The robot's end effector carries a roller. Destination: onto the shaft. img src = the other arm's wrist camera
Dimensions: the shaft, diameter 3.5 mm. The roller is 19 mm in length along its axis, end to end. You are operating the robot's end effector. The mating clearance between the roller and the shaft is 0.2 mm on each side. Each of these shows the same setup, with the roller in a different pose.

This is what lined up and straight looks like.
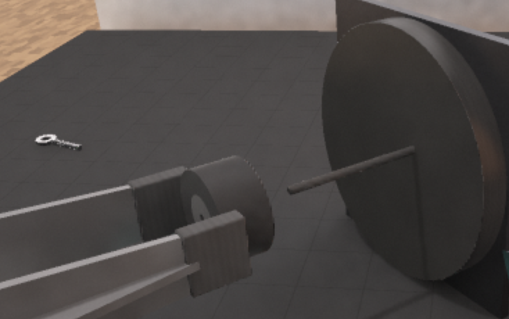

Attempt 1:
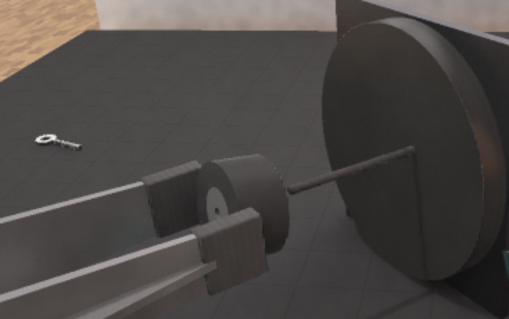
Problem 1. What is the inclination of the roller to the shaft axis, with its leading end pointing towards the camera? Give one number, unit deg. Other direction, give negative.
-4

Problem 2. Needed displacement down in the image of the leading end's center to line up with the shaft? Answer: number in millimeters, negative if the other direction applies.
-1.8

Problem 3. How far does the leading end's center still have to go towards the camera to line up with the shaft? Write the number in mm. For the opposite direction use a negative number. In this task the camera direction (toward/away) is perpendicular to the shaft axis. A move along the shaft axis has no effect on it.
-3.1

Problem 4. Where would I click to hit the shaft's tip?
(288, 191)

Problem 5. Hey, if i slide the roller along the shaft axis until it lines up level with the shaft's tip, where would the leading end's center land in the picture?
(293, 194)

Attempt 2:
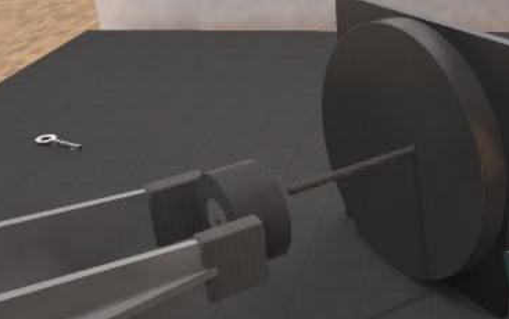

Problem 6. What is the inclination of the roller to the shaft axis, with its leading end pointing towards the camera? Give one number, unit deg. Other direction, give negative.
0

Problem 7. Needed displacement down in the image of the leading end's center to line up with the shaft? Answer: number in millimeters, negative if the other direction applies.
-3.2

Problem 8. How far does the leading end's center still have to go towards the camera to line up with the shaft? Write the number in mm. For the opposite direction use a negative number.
-5.3

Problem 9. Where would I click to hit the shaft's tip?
(288, 191)

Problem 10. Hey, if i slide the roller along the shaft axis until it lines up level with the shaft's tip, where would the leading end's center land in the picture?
(297, 197)

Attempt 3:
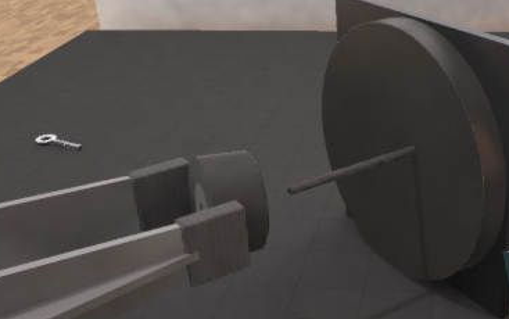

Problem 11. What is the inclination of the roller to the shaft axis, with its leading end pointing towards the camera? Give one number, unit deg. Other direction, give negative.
6

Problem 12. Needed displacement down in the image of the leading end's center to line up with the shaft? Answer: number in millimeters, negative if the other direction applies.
0.8

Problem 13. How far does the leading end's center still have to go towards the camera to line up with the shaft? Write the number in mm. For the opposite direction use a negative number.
-1.2

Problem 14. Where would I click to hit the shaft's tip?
(288, 191)

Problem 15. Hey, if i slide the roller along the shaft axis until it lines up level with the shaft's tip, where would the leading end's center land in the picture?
(289, 188)

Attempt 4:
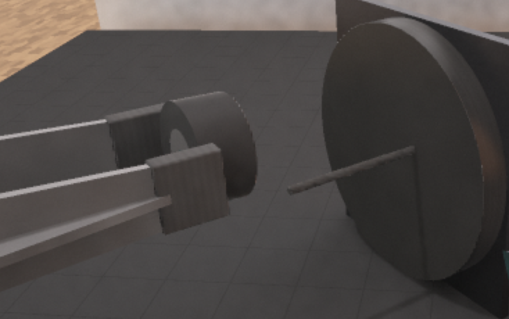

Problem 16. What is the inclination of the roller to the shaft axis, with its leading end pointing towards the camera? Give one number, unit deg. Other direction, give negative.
-1

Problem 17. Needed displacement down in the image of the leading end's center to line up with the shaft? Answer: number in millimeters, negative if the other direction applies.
21.7

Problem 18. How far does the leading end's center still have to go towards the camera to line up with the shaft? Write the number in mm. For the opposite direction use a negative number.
-13.0

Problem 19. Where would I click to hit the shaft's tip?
(288, 191)

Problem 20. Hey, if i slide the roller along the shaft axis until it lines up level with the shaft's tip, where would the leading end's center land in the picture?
(285, 129)

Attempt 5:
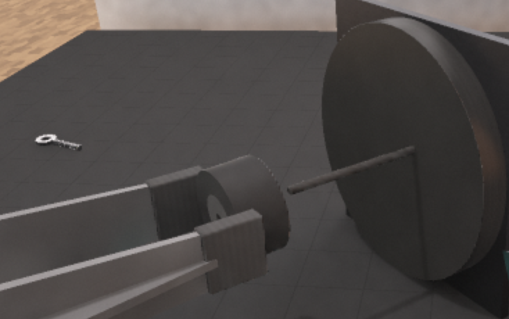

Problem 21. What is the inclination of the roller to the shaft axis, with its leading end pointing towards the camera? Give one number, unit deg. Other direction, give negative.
1

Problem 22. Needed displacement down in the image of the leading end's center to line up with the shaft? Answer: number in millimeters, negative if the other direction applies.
-1.0

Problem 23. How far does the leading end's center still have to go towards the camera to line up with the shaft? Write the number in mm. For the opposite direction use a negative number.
0.8

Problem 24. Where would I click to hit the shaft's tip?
(288, 191)

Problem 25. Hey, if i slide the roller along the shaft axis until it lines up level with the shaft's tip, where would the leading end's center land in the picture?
(288, 193)
